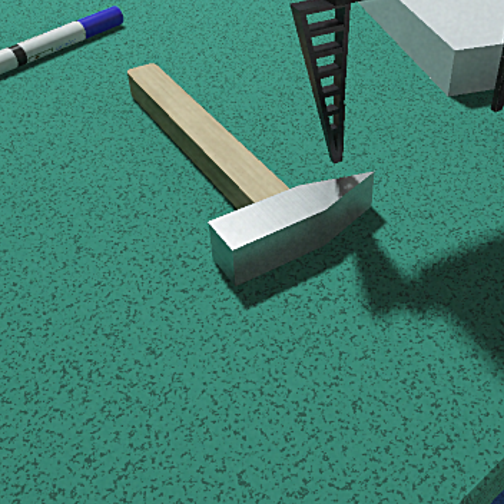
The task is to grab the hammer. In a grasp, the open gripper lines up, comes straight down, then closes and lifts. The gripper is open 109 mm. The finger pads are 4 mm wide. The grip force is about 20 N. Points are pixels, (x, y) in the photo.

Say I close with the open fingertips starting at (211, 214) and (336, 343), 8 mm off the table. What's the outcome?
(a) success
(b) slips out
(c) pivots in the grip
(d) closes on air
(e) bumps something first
a
